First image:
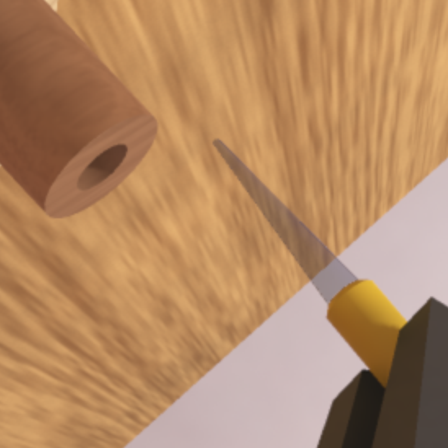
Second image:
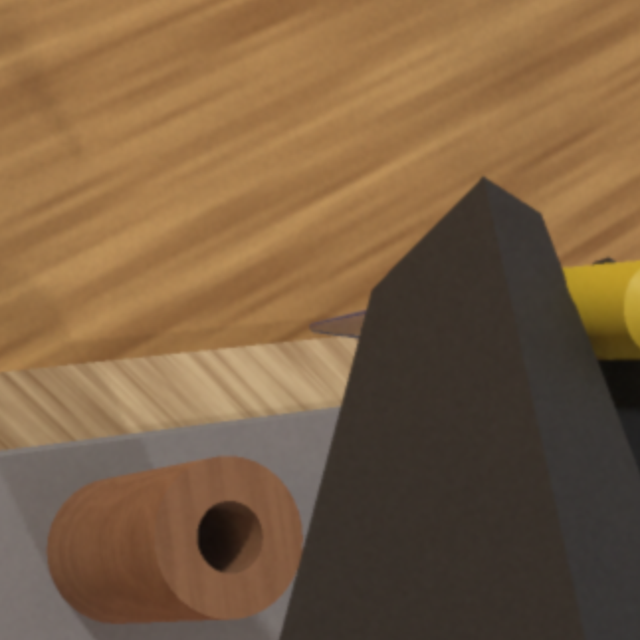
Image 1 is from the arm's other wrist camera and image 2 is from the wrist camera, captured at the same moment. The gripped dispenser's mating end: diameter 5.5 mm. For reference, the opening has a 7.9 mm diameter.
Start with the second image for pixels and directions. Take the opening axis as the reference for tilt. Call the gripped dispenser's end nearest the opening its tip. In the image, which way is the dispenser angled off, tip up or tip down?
Tip up
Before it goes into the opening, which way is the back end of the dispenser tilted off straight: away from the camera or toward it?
The back end is tilted 6° toward the camera.
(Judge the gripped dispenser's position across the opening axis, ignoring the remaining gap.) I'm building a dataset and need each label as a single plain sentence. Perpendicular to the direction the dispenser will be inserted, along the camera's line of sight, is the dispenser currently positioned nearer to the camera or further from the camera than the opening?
It is positioned further from the camera.
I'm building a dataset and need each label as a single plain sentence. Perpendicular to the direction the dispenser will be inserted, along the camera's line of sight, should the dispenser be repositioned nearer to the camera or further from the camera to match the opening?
It should be repositioned nearer to the camera.
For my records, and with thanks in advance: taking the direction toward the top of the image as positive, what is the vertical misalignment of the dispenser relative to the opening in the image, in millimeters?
+20.6 mm
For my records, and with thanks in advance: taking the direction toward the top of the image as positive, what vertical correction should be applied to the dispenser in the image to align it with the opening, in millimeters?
-20.6 mm
